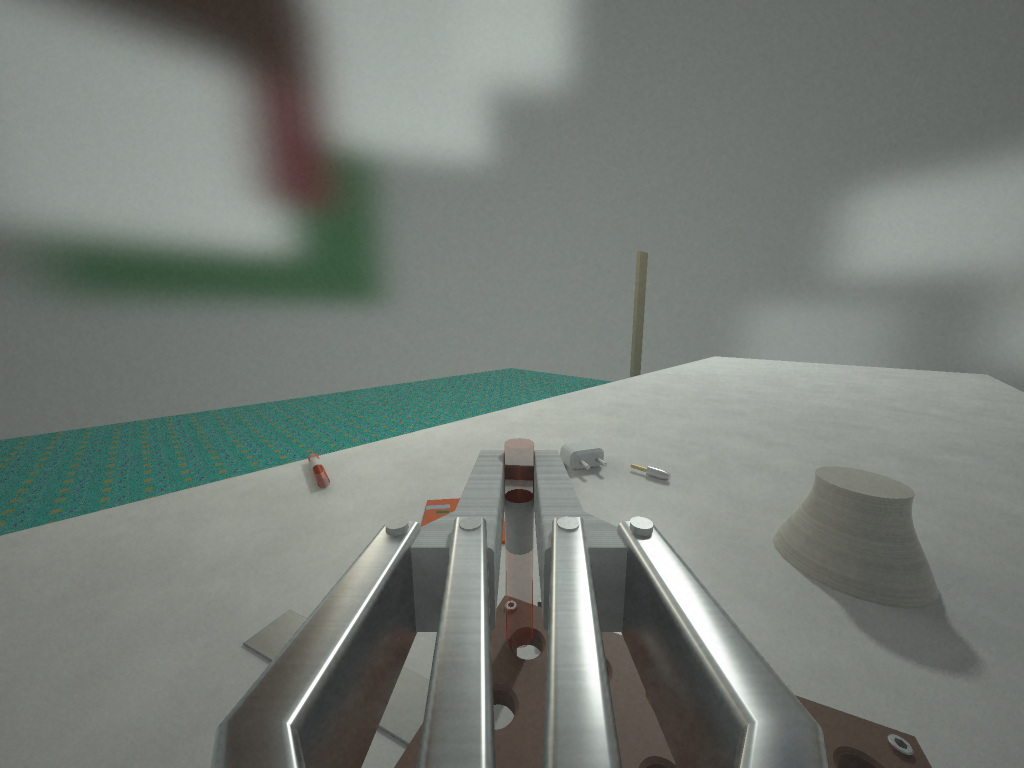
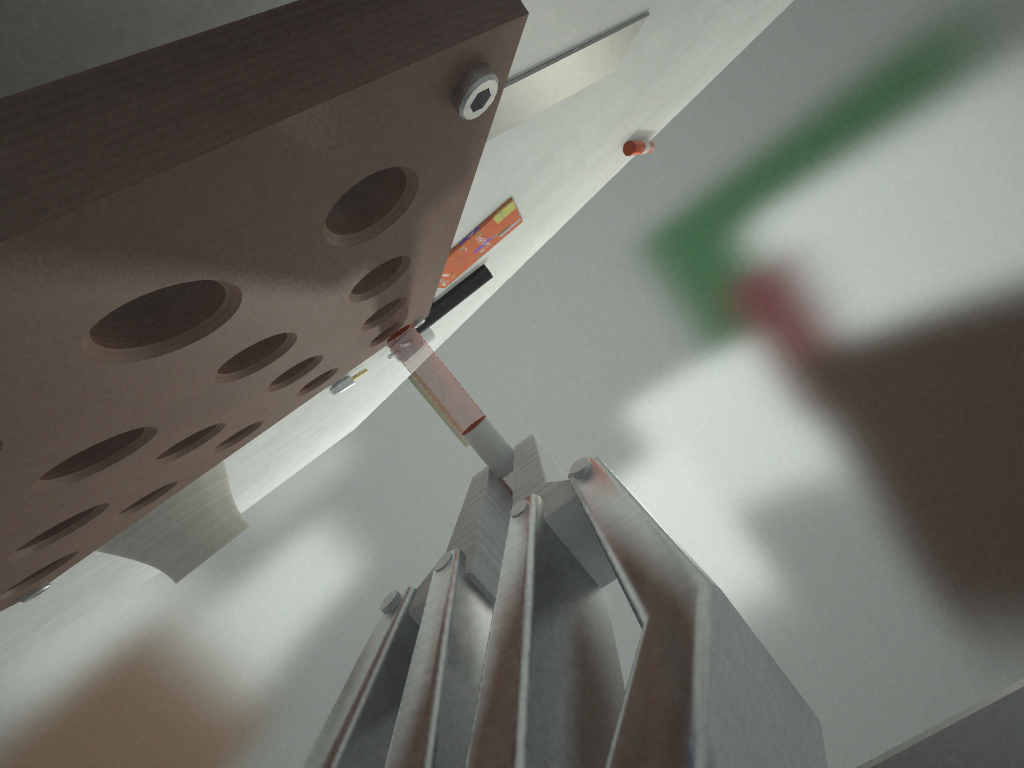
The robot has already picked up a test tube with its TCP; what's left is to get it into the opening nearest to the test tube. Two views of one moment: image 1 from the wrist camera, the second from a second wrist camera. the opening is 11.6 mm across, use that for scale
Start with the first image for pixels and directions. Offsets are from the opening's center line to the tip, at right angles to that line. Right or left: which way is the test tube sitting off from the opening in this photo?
left
